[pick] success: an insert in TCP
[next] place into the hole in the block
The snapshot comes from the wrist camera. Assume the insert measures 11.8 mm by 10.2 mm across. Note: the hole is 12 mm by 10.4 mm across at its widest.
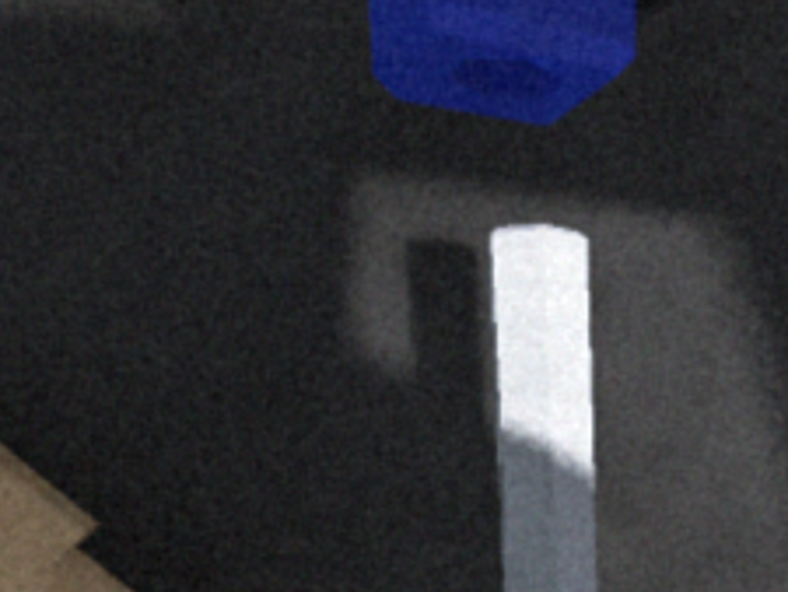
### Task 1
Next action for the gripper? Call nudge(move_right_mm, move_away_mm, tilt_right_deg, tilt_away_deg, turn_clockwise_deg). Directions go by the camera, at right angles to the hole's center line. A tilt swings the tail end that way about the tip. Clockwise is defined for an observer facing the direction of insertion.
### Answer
nudge(-2.7, -3.7, -1, 3, 12)
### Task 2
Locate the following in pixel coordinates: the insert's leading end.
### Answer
(535, 235)
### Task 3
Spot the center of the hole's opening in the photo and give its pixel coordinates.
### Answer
(506, 79)
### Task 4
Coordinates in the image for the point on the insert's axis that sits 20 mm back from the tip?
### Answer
(543, 420)
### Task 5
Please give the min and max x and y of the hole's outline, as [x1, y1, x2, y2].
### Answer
[450, 59, 562, 97]
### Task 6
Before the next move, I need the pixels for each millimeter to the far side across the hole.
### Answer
3.5
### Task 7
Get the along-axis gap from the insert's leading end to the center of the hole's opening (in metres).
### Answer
0.014
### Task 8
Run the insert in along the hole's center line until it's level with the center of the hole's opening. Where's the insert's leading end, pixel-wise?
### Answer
(532, 93)
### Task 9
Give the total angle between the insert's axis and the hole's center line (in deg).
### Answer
3
